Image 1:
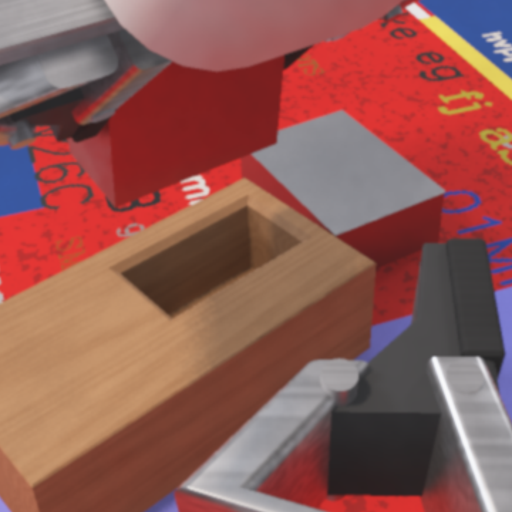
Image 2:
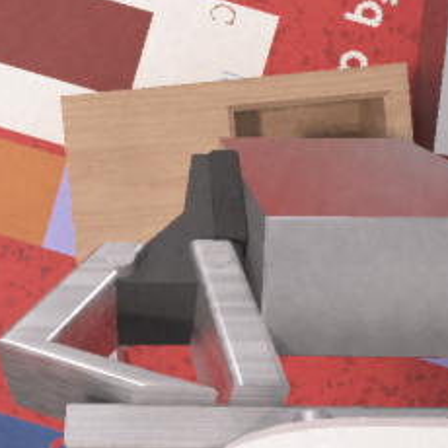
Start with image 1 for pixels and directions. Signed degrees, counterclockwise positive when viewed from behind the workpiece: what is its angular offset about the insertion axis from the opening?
-6
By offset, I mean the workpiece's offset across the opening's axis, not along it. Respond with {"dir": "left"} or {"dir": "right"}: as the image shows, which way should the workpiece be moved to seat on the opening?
{"dir": "right"}
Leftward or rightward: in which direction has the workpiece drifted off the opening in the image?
Leftward
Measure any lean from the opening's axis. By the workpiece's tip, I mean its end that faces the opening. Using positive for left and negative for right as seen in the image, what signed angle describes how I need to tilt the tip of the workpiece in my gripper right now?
-4°
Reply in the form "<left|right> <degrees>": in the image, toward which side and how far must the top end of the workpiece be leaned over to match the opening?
left 4
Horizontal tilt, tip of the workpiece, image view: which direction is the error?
Left
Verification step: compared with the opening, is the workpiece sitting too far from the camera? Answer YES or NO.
NO
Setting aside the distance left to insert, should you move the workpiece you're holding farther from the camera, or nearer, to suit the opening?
Farther
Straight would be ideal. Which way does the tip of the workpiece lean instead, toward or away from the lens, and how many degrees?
Away from the lens, 7°
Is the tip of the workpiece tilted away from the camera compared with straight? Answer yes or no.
yes
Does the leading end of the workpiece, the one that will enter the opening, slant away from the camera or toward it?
away
